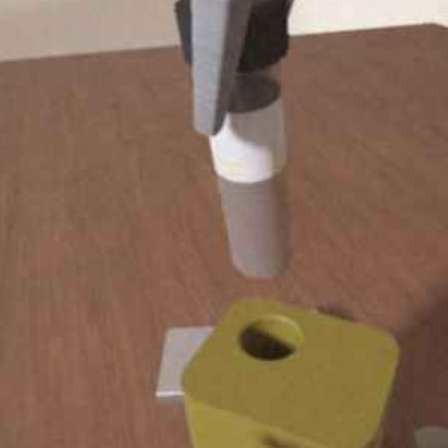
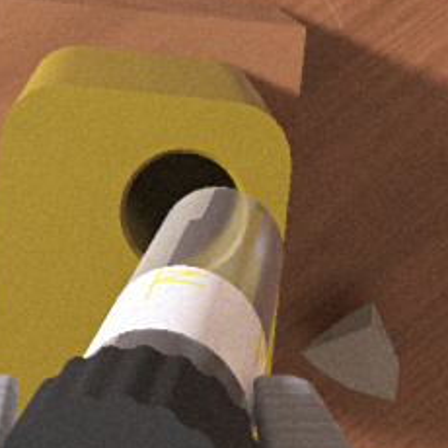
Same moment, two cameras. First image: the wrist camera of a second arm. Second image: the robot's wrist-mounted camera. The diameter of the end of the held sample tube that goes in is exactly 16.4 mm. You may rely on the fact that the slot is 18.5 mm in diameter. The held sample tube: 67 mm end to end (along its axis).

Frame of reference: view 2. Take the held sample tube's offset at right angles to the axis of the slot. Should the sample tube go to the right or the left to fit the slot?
It should go to the left.
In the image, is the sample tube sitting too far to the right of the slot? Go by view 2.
Yes
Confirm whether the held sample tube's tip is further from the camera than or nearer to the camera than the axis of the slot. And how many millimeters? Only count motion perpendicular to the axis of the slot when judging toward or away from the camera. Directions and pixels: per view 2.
2.0 mm nearer
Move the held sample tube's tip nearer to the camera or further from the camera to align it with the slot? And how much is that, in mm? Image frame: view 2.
2.0 mm further
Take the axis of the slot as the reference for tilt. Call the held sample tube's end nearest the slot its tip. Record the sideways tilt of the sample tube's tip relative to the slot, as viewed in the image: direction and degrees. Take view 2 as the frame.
Right, 11°
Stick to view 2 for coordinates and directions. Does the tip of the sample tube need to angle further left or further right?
Further left
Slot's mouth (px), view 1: (270, 336)
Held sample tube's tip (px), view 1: (263, 259)
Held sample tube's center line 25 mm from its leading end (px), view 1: (254, 188)
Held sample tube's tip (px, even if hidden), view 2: (221, 247)
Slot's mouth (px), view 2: (183, 212)
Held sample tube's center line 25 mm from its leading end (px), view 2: (196, 317)
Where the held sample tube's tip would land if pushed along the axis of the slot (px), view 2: (208, 194)
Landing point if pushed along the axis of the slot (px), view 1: (265, 326)
